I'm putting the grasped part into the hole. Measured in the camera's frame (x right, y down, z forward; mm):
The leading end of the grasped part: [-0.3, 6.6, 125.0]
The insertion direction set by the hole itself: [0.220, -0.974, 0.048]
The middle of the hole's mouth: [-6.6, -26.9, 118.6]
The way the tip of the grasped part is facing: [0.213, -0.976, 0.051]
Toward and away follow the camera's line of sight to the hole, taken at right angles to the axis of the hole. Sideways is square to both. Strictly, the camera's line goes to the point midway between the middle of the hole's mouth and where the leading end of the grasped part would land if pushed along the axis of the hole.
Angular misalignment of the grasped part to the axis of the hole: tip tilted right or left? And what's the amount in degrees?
0 degrees
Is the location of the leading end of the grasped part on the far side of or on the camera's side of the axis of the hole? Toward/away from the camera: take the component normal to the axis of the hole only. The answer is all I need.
Far side
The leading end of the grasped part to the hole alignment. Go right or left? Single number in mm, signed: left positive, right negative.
+14
